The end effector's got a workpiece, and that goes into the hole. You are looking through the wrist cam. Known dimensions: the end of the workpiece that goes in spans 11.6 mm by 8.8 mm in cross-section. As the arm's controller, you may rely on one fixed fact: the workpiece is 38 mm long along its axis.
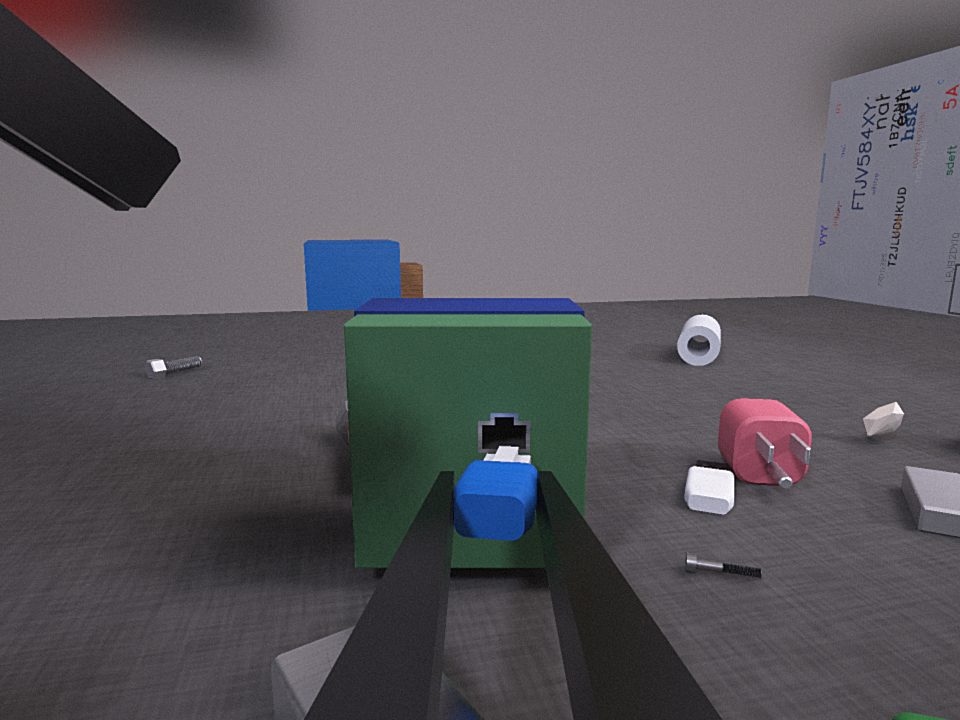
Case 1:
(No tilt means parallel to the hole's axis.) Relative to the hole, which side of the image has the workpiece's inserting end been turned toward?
Right
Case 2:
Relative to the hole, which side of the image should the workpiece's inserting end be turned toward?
Left
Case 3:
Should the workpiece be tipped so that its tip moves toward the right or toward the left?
Its tip should move toward the left.
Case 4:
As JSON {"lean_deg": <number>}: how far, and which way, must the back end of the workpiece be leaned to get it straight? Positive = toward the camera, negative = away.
{"lean_deg": -7.1}
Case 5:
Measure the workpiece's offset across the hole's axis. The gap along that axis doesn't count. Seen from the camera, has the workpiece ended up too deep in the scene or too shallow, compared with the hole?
Too deep
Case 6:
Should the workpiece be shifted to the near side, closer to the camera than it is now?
Yes
